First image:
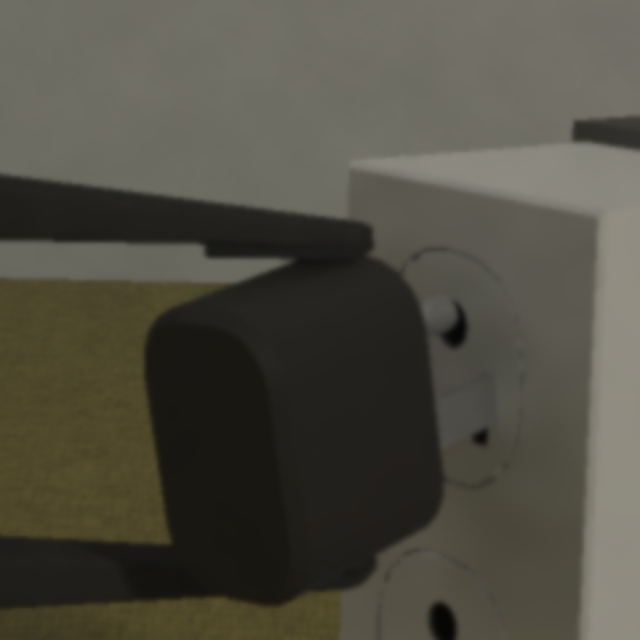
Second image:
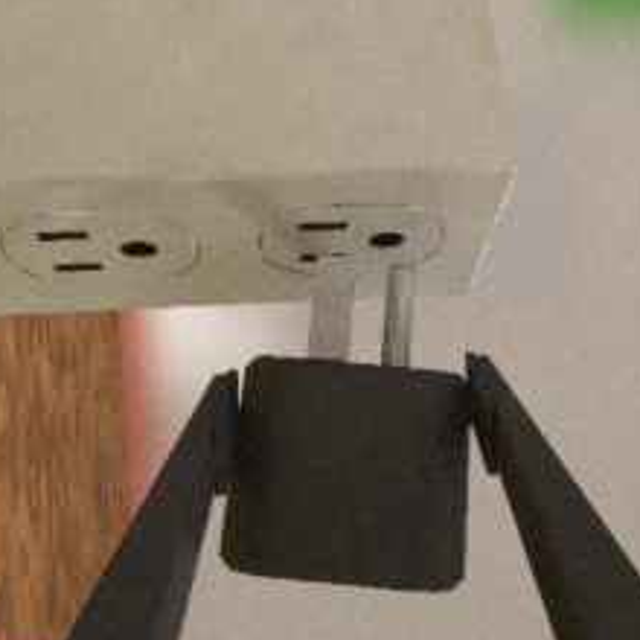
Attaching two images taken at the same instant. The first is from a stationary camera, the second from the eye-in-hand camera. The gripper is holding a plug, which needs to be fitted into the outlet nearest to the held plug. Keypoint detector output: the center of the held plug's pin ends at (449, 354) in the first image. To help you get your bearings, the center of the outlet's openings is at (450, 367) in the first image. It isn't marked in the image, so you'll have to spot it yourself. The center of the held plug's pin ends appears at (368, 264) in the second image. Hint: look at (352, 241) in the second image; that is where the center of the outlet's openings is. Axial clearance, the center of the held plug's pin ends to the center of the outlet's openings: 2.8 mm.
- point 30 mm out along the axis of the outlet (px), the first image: (263, 395)
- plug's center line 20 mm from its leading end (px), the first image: (351, 399)
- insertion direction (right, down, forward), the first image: [0.82, -0.11, 0.56]
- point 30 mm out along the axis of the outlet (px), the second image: (361, 434)
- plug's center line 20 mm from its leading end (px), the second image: (356, 392)
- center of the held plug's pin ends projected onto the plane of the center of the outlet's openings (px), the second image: (367, 248)
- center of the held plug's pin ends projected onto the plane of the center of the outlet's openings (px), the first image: (466, 351)
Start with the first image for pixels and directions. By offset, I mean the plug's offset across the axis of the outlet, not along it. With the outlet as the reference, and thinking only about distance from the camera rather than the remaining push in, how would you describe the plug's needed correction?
Further from the camera
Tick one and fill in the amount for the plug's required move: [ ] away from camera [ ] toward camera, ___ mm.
Away from camera, 3.8 mm
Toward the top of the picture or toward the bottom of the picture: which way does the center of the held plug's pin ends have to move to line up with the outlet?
down
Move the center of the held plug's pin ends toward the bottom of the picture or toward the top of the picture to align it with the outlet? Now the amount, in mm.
down, 1.8 mm
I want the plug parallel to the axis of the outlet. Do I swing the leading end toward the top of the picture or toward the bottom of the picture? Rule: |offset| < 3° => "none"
down
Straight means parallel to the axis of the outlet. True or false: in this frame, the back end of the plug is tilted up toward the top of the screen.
False
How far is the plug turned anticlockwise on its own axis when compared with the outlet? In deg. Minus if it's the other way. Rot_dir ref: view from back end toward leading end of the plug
3
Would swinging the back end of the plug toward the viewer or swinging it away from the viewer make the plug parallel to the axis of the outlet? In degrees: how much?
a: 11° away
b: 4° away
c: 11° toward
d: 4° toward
a
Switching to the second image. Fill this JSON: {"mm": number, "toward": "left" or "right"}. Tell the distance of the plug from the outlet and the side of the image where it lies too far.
{"mm": 2.5, "toward": "right"}
